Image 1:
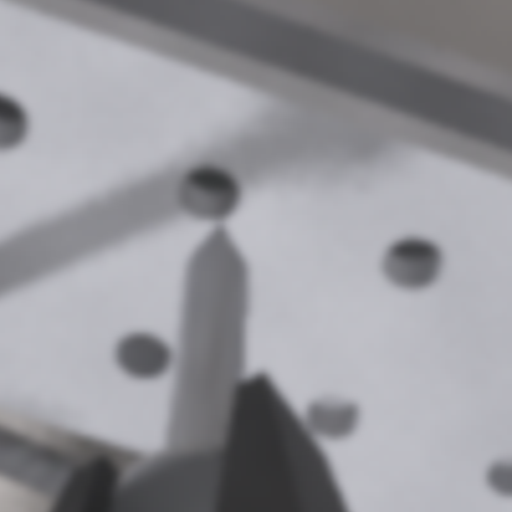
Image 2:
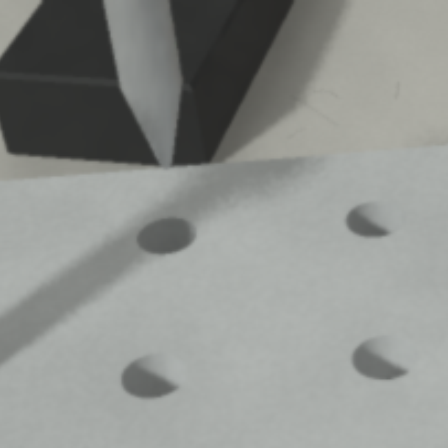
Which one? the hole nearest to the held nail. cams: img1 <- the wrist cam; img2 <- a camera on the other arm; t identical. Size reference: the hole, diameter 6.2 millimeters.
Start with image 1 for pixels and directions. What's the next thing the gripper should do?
Swing the held nail's back end 6° away from the camera, pivoting on its tip. Shift the held nail 1.4 mm left and 1.2 mm away from the camera. Then slide it straight in.
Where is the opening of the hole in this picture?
[209, 194]
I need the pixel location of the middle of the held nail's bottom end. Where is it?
[219, 227]
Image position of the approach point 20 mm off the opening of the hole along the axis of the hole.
[191, 317]
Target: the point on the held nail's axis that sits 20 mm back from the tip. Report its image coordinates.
[211, 338]
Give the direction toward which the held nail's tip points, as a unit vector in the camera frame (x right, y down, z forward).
[0.03, -0.60, 0.80]
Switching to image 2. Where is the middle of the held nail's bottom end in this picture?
[166, 167]
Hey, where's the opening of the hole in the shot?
[167, 235]
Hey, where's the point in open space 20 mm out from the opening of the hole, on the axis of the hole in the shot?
[128, 58]
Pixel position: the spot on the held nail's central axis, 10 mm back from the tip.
[149, 71]
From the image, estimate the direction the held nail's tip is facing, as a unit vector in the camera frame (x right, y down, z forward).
[0.06, 0.75, 0.66]
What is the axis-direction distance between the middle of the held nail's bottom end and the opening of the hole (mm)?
7.1 mm
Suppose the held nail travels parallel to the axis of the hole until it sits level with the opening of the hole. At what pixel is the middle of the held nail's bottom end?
[178, 226]
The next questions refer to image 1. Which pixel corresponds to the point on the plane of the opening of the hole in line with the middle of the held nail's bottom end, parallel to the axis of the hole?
[225, 186]
